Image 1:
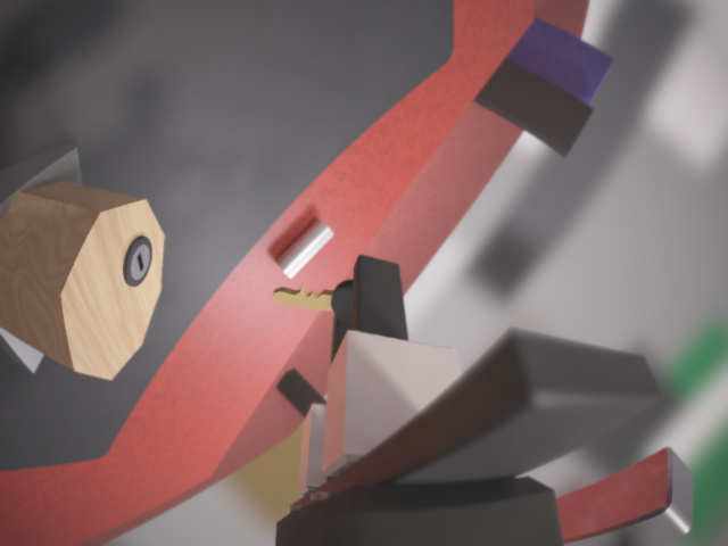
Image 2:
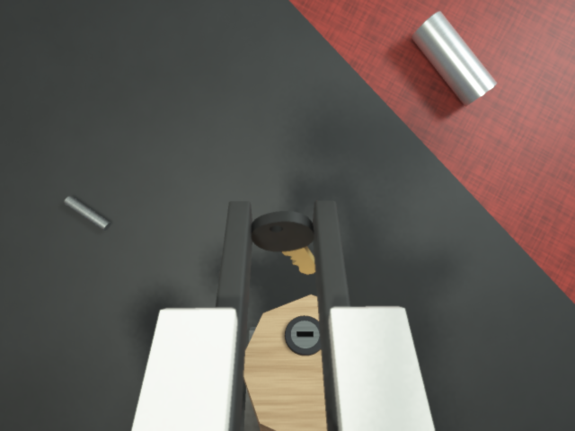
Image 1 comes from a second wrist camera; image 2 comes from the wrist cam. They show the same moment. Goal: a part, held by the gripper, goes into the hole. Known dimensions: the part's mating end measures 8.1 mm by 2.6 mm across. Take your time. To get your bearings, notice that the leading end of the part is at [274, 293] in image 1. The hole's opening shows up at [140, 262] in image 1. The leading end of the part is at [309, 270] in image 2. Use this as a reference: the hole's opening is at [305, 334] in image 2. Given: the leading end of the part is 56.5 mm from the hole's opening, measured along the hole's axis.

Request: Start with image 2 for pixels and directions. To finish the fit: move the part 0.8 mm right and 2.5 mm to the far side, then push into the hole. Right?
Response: No. That move goes the wrong way. Tilt the part's back end 17.7 degrees right and 10.4 degrees to the far side, pivoting on its leading end. Shift the part 0.8 mm right and 2.5 mm to the near side. Then push it straight in.
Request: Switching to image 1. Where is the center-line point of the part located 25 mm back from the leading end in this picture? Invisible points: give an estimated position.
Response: [340, 301]
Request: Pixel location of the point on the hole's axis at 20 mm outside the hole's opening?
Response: [182, 274]
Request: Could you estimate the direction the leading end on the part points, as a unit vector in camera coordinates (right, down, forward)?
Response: [-0.98, -0.11, 0.14]
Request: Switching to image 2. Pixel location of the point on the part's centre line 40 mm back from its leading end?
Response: [273, 220]
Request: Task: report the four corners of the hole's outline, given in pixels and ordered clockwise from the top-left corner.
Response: [296, 331], [313, 331], [313, 337], [296, 337]
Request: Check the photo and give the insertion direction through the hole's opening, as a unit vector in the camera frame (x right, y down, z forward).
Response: [-0.01, 0.63, 0.77]
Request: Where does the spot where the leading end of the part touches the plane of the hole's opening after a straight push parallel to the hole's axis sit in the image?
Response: [303, 329]
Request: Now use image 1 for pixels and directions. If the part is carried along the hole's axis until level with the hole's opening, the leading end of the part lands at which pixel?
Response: [143, 257]
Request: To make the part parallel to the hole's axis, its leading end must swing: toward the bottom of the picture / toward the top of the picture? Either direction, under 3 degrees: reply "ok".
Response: Up
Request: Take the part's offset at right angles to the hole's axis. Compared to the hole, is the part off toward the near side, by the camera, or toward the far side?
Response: Toward the far side, 1.4 mm.
